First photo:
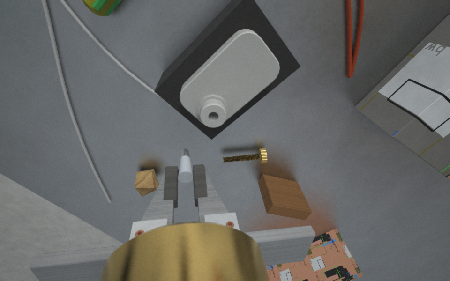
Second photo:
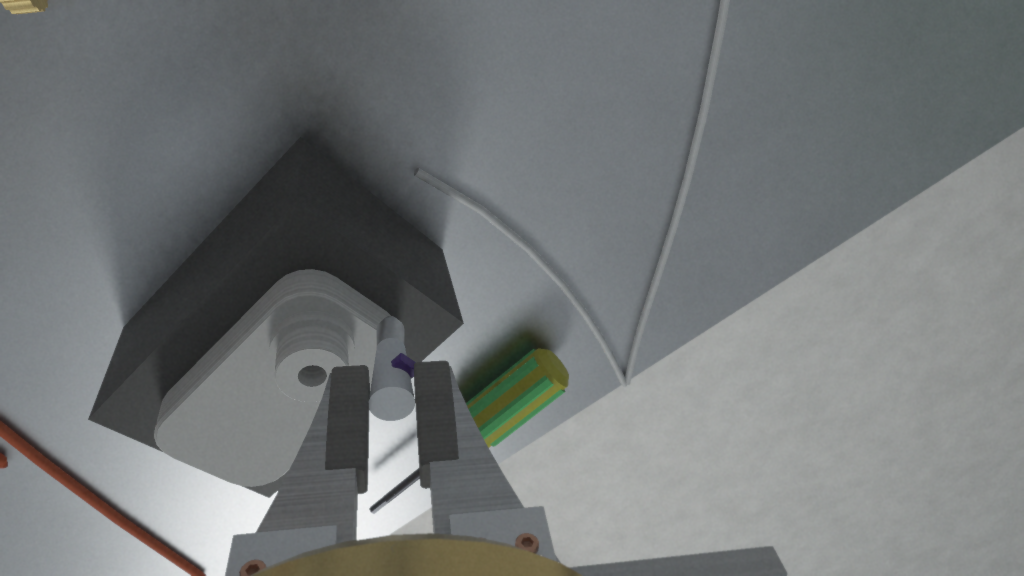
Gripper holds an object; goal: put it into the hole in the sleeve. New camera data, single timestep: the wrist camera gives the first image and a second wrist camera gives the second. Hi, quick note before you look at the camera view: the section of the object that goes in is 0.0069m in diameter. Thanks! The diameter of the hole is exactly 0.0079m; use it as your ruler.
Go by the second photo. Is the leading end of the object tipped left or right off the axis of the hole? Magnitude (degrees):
right, 4°
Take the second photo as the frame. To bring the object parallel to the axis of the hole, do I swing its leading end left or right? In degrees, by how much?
left, 4°
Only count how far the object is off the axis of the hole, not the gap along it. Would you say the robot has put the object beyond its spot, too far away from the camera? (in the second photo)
No
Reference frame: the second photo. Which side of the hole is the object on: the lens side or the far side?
the lens side
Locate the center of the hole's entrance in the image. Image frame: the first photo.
[213, 116]
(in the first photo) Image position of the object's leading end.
[185, 150]
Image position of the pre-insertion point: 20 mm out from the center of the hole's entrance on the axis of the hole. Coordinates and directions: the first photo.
[214, 130]
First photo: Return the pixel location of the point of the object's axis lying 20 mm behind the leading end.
[185, 167]
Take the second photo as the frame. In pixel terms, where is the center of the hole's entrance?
[312, 376]
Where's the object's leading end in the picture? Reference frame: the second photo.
[390, 321]
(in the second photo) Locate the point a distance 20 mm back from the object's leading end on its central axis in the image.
[391, 372]
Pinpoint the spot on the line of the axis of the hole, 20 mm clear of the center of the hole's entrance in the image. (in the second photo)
[311, 426]
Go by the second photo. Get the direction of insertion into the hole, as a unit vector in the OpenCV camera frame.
[-0.22, -0.55, 0.81]
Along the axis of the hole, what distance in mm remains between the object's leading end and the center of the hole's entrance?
10 mm
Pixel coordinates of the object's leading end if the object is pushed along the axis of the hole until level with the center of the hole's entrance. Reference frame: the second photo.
[387, 298]
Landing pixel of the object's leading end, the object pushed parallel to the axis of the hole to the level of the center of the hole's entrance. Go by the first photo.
[185, 142]
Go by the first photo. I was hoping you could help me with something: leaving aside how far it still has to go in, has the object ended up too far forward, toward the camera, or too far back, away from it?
back
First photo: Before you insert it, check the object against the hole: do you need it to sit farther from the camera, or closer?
Closer
